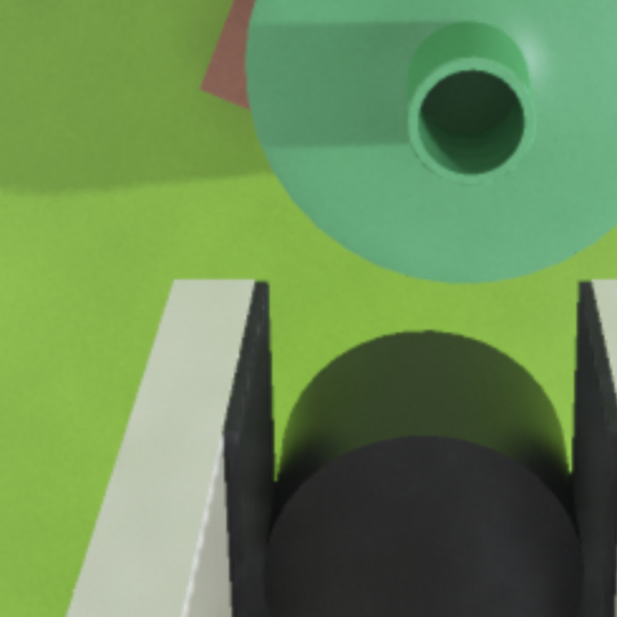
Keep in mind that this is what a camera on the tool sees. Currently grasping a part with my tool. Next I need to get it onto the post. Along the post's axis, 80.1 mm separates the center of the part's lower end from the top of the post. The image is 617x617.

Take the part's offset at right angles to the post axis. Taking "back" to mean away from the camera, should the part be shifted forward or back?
back

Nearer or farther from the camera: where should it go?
farther

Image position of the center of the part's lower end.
[423, 461]

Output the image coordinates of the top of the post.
[471, 123]

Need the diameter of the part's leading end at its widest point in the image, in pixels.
285

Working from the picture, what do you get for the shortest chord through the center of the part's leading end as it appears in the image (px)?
256

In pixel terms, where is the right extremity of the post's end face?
[536, 120]

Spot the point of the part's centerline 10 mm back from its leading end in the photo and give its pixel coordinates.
[423, 533]

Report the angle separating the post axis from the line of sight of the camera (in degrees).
15.8

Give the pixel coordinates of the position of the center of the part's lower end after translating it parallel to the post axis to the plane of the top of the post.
[423, 116]

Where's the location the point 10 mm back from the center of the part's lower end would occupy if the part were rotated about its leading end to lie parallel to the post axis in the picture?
[423, 533]

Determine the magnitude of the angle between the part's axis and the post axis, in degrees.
0.0
